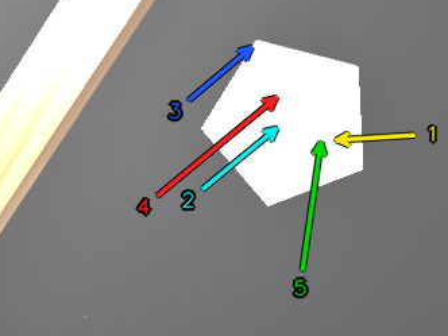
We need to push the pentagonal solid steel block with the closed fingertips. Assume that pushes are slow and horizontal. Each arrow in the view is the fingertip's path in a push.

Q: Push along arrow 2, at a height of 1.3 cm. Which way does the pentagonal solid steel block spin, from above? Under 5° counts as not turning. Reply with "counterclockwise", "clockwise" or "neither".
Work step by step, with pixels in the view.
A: The push goes from (203, 188) to (276, 128).
In the view, it goes mostly right.
The center of mass is at (289, 119).
The push's line passes through the center of mass.
Pushing right, through the center of mass, slides it with almost no turn.
Answer: neither
